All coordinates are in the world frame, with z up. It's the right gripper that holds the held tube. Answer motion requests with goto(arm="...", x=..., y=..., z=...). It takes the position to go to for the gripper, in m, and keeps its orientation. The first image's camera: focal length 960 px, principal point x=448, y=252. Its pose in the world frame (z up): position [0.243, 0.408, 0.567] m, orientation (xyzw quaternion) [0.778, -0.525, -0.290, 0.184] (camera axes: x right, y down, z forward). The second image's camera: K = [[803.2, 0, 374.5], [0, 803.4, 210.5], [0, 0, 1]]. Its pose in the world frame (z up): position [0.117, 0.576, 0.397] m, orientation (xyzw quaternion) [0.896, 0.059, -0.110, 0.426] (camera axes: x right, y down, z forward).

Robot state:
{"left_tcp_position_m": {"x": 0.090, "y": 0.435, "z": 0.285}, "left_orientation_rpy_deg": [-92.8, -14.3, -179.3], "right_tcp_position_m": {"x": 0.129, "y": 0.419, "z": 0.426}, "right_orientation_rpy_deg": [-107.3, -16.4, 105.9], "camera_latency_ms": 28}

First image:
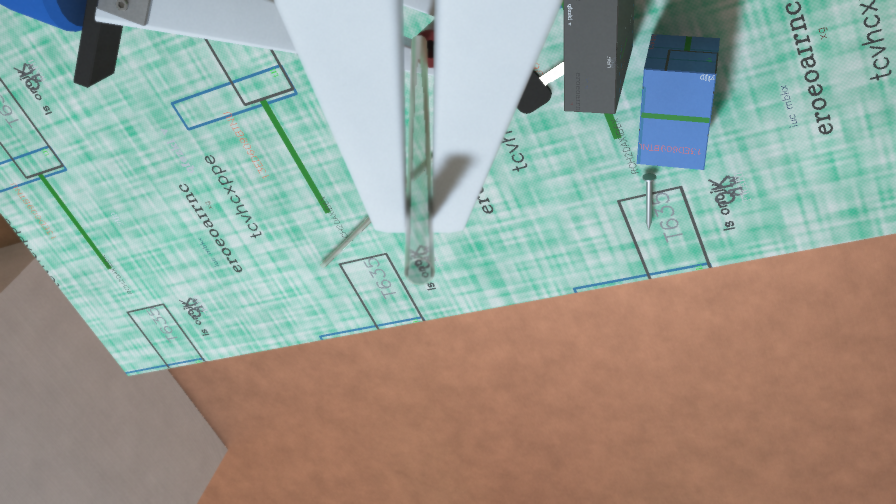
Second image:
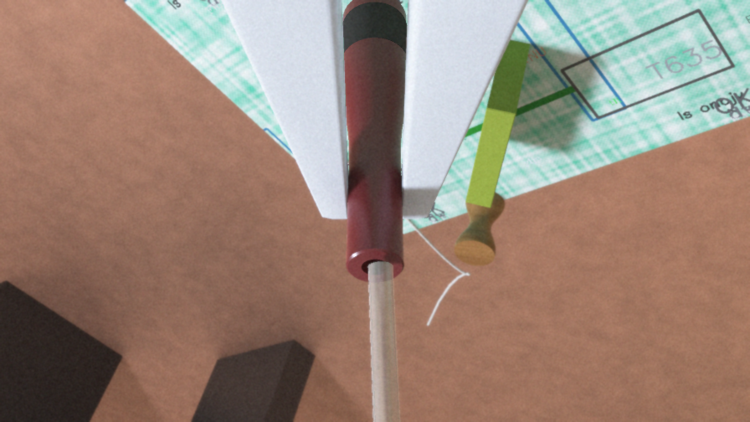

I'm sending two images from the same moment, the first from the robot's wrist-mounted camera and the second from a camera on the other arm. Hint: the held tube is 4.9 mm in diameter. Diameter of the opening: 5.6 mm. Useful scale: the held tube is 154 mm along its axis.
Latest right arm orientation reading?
[-107.3, -16.4, 105.9]
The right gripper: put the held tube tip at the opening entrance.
goto(arm="right", x=0.127, y=0.415, z=0.424)
